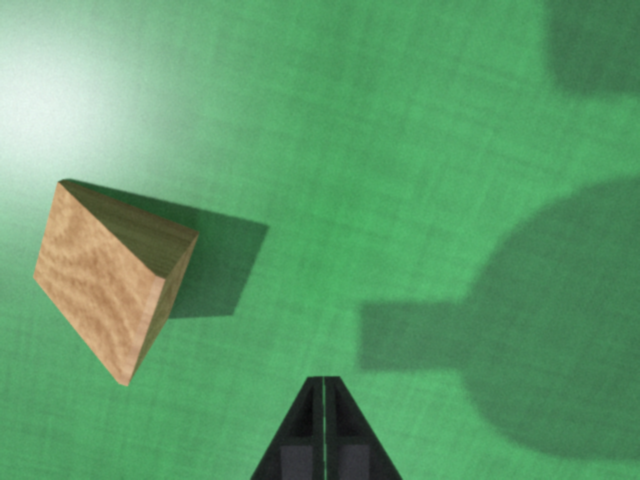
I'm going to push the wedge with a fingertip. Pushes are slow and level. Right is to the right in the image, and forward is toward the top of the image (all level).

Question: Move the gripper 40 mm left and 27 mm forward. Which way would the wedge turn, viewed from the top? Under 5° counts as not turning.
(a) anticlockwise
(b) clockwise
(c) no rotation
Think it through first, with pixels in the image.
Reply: The push goes from (324, 400) to (143, 298).
In the image, it goes mostly left.
The center of mass is at (120, 275). Projected to the push's height, it's at (97, 300).
The push's line passes above the center of mass.
Pushing left, above the center of mass, turns it counterclockwise.
Answer: a

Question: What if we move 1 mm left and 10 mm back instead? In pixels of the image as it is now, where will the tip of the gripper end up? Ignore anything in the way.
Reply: (319, 434)

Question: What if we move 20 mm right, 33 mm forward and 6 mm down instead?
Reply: (411, 261)
